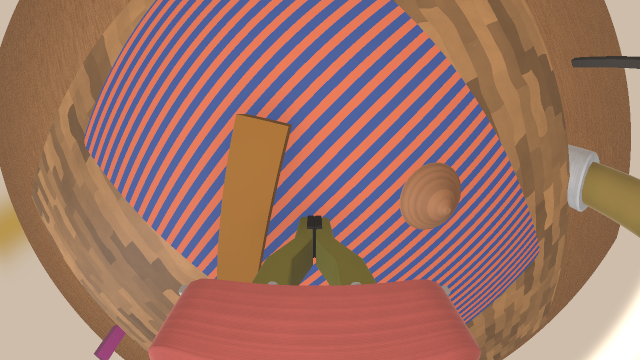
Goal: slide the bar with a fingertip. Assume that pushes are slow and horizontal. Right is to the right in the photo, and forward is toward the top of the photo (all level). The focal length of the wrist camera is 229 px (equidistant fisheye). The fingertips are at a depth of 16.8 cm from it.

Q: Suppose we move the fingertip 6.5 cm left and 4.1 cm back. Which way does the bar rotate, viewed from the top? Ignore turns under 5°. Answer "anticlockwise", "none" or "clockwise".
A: clockwise

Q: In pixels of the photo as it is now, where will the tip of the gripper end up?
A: (240, 270)

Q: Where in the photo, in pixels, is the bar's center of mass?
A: (247, 211)

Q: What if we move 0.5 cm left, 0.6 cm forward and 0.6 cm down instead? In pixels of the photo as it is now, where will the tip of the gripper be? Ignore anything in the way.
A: (307, 219)
